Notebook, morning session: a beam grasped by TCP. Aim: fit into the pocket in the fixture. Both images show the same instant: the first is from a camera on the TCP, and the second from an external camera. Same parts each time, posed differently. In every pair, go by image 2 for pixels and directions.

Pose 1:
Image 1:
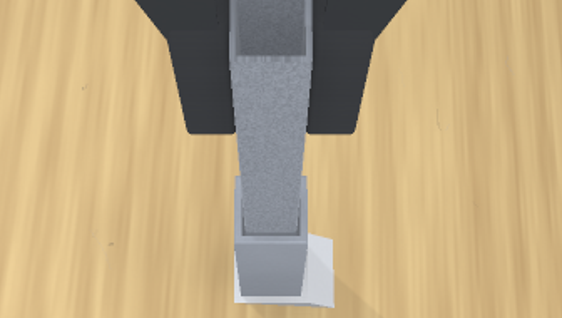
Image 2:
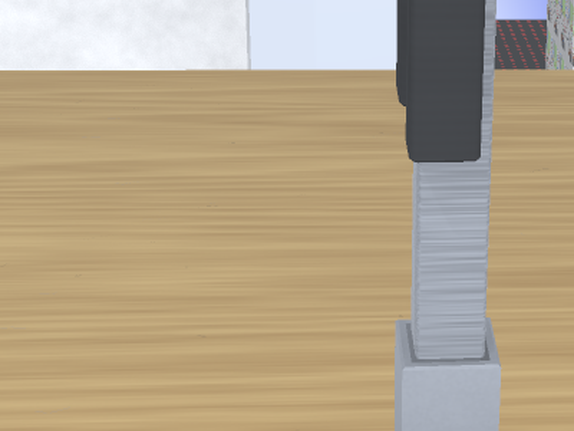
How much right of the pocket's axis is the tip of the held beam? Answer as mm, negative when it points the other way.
0
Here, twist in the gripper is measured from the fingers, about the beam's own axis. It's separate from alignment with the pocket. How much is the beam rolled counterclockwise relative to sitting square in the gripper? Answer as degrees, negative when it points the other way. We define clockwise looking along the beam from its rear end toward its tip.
0.0
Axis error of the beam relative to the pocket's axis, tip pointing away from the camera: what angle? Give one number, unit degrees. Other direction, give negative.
0.0
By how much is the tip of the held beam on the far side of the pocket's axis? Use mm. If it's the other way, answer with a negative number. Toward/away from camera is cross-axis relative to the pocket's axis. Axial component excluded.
0
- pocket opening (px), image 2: [447, 341]
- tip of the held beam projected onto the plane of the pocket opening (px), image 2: [447, 341]

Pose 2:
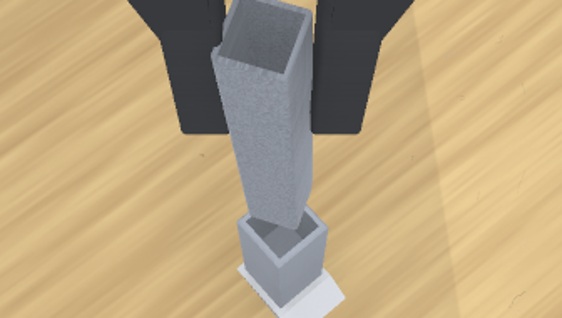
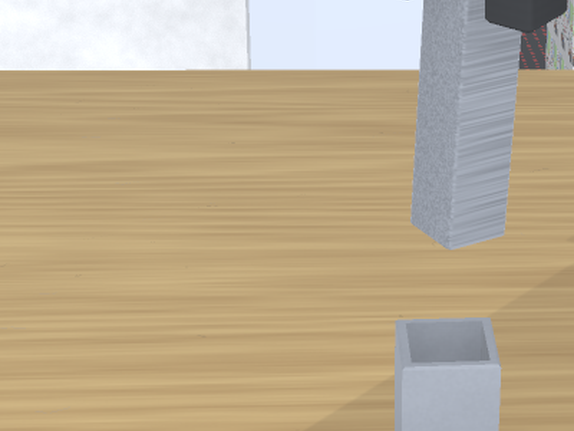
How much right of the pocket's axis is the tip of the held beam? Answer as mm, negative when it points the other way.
1
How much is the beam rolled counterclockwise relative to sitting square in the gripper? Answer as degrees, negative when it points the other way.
-19.2
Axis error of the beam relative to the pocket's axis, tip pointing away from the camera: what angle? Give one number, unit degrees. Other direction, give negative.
-0.4
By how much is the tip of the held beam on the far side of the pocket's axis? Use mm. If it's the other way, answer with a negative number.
1
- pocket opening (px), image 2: [447, 341]
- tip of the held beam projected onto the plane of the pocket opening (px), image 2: [454, 337]
